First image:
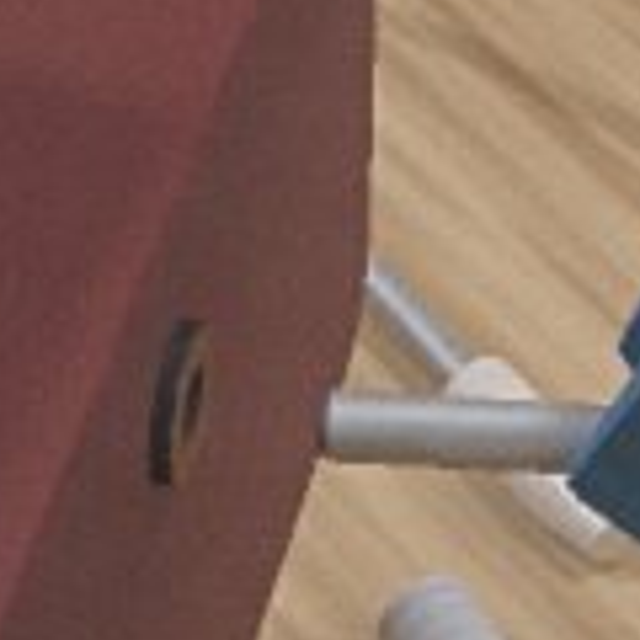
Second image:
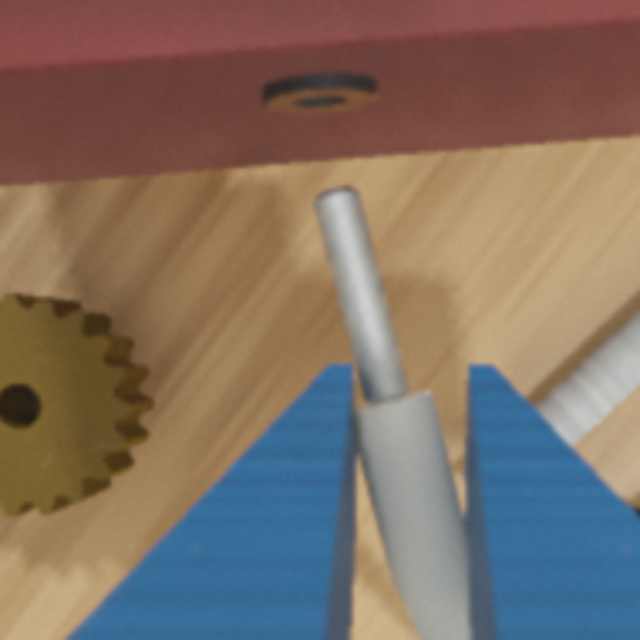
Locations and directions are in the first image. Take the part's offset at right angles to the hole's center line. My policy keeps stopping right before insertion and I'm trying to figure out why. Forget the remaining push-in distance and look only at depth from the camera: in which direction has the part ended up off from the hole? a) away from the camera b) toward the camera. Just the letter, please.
a
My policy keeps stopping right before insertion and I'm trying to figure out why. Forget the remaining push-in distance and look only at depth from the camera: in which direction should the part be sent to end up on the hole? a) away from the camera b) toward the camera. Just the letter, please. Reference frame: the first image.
b
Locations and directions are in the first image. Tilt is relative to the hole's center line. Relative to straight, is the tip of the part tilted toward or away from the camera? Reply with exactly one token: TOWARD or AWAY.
TOWARD
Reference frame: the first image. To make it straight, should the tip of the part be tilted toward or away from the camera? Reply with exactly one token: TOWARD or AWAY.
AWAY
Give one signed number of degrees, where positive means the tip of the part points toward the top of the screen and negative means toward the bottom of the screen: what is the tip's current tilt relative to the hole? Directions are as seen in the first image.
-7
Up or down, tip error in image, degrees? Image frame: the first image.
Down 7°
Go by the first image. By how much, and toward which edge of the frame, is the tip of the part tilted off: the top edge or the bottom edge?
7° toward the bottom edge
